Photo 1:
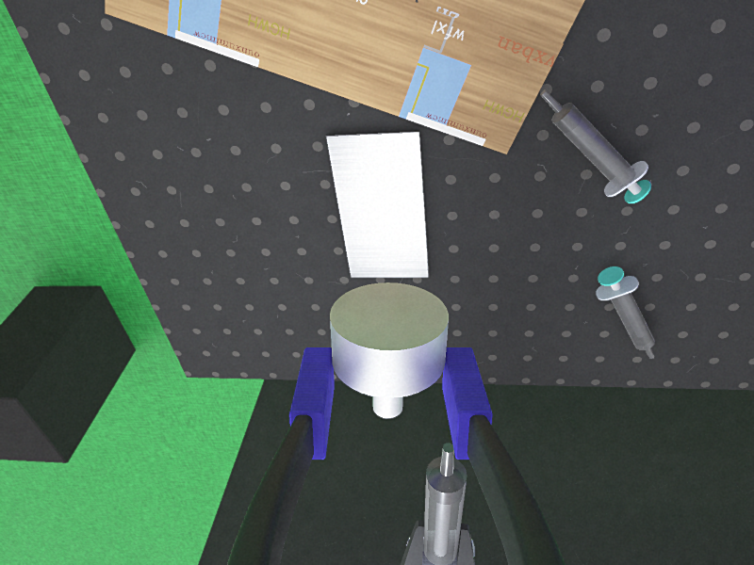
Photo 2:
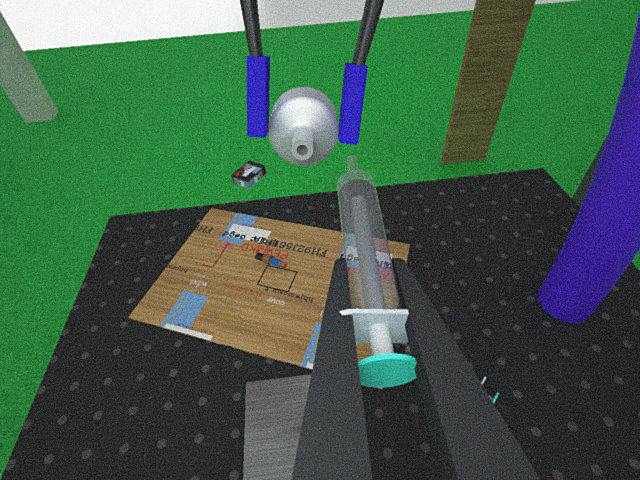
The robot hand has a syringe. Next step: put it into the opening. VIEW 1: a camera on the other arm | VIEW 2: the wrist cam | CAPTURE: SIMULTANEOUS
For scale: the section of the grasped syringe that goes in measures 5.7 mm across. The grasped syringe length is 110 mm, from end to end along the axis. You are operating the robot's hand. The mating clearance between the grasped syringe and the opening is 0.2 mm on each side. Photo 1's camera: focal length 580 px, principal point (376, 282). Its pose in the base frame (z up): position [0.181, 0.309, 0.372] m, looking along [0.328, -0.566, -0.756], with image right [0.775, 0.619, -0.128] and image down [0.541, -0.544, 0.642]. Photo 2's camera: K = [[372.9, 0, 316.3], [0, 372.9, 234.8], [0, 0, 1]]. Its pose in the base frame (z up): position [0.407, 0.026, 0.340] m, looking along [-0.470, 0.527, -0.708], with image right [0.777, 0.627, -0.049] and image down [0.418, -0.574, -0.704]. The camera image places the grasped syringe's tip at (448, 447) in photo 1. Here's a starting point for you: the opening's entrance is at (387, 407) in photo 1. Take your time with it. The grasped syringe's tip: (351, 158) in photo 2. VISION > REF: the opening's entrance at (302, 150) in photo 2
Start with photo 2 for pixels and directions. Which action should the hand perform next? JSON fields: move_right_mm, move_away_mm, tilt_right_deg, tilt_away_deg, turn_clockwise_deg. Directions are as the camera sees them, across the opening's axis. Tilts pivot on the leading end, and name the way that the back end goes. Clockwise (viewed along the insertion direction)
{"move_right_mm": -25.2, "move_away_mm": 1.1, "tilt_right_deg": -1, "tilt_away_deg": -10, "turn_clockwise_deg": 0}

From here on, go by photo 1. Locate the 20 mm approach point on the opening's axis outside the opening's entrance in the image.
(387, 442)

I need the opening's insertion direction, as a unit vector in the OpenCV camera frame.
[0.00, -0.85, -0.52]

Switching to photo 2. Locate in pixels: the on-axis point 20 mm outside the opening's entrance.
(301, 166)

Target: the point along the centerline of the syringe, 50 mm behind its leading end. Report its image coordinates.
(362, 230)

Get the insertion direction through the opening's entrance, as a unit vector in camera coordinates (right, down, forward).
[-0.01, -0.59, 0.80]

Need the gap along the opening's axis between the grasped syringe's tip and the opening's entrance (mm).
17.5 mm

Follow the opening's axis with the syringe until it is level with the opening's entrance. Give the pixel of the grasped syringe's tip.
(348, 144)

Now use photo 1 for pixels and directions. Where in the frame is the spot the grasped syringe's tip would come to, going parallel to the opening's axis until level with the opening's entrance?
(451, 416)
